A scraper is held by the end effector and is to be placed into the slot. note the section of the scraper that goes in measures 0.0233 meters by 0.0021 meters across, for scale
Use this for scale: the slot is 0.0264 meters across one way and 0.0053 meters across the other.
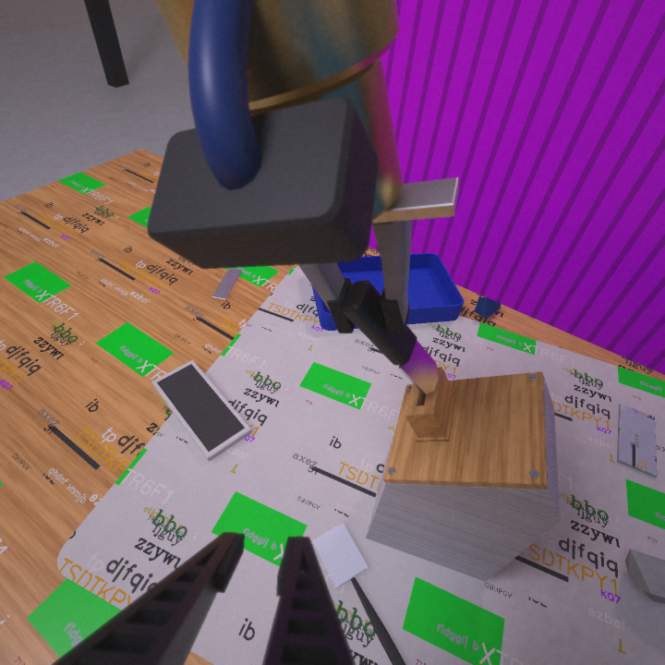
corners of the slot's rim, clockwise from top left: (423, 375), (430, 374), (424, 405), (416, 406)
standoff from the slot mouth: 3 mm
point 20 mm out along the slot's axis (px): (412, 369)
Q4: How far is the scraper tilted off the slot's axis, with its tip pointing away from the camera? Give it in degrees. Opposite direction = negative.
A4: 6
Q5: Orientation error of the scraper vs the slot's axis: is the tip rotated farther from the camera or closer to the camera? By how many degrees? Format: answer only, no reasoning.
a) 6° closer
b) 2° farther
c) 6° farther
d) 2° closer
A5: c
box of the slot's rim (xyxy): [416, 374, 430, 406]
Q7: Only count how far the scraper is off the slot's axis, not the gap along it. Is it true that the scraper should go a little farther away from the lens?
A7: Yes
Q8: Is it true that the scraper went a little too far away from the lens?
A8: No
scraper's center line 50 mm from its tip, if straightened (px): (406, 328)
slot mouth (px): (423, 390)
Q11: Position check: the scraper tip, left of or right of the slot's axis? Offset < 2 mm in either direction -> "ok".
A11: right
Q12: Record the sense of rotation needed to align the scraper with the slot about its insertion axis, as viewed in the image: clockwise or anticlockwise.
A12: anticlockwise
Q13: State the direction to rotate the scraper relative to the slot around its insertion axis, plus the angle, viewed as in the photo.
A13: counterclockwise, 13°
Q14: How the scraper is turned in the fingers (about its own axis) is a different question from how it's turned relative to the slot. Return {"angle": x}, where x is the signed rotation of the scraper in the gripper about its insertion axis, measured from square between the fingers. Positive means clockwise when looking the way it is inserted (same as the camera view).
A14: {"angle": 10}
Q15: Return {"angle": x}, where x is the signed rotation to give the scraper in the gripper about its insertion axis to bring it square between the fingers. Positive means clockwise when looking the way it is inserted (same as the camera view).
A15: {"angle": -10}
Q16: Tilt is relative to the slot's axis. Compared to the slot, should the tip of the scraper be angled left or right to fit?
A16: Left.
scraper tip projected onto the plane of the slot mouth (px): (437, 387)
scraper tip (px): (435, 384)
